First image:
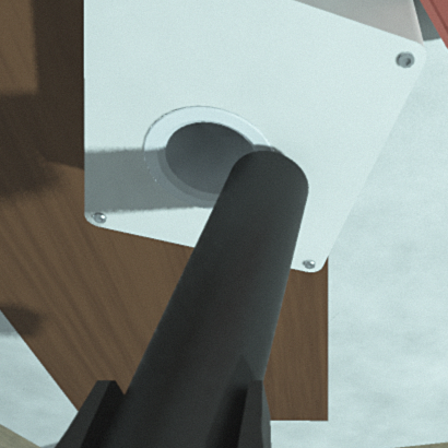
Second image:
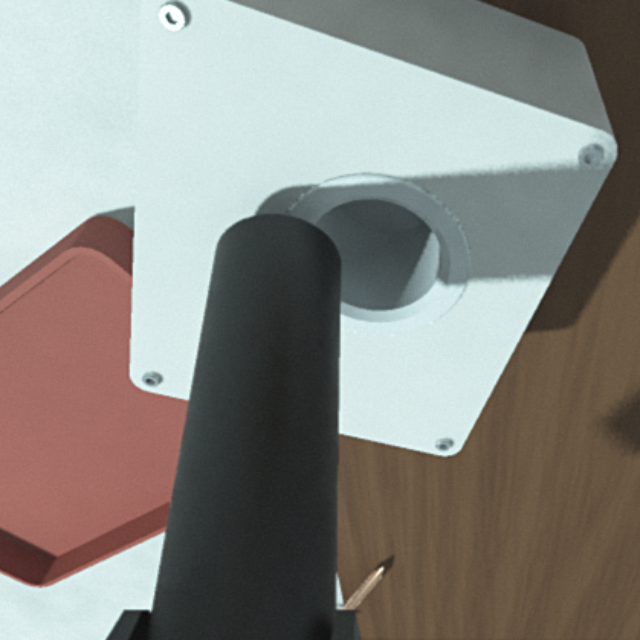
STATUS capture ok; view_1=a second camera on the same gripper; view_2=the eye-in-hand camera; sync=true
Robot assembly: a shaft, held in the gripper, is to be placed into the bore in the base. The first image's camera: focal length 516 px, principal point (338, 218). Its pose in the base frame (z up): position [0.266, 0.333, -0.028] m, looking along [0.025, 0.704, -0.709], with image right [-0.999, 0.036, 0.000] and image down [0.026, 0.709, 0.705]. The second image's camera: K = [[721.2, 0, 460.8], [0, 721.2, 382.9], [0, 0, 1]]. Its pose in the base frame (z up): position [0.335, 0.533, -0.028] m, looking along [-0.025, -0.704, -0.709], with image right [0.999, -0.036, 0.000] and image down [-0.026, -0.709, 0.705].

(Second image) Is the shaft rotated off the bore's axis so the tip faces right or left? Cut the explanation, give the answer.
Left
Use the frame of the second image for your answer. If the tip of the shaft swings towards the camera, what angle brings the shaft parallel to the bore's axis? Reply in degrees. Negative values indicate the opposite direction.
-5
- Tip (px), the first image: (269, 185)
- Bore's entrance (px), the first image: (210, 164)
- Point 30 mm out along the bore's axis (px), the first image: (192, 229)
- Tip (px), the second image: (279, 263)
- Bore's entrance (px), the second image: (373, 263)
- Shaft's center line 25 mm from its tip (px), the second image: (271, 350)
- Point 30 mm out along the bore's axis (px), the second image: (360, 354)
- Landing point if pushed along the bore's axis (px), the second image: (284, 247)
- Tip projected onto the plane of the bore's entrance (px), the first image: (270, 174)
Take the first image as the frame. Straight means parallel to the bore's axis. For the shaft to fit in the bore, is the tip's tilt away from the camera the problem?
Yes
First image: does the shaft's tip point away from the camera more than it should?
yes
